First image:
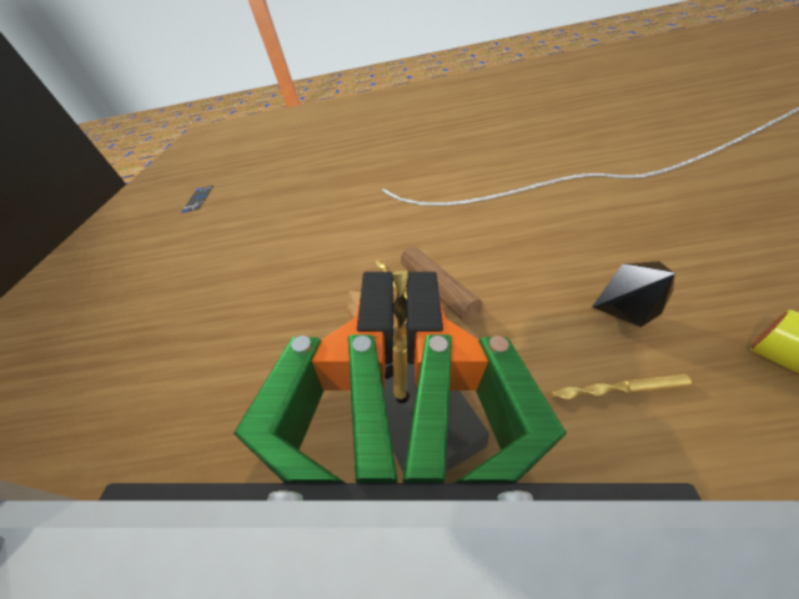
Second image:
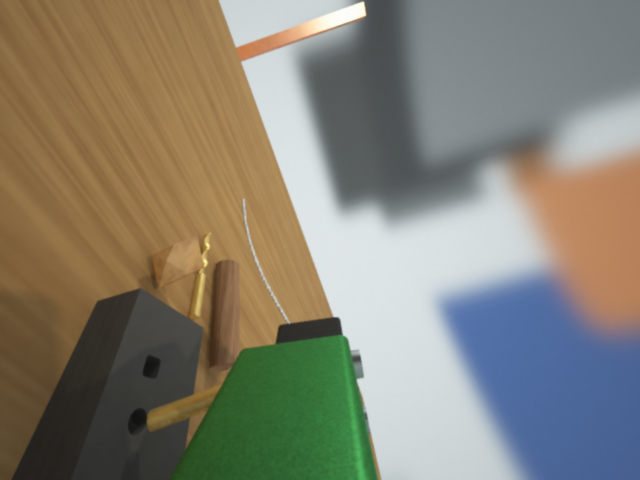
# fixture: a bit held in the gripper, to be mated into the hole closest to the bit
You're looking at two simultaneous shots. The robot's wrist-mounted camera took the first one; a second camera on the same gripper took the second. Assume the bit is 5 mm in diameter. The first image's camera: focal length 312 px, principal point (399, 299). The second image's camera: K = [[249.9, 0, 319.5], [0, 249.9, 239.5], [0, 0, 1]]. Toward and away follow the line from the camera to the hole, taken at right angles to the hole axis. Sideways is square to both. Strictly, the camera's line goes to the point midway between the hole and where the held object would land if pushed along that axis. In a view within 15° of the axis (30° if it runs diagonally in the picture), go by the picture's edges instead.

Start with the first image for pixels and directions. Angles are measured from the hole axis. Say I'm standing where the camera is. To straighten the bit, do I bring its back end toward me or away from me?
Toward

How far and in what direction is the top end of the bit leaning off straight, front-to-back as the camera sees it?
12° away from the camera

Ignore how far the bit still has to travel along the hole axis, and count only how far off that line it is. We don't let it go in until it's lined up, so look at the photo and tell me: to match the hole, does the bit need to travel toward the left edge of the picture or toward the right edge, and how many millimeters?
Toward the right edge, 1 mm

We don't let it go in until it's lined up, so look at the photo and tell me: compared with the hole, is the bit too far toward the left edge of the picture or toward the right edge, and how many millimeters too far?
Toward the left edge, 1 mm

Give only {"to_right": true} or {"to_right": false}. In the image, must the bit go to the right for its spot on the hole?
{"to_right": true}

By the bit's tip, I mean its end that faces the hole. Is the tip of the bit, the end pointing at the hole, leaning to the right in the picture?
No

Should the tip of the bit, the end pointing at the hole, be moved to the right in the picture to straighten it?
Yes

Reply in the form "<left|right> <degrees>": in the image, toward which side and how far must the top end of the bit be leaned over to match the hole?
left 12

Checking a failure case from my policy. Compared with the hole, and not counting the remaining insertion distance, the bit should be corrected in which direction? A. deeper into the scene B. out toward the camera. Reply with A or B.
A
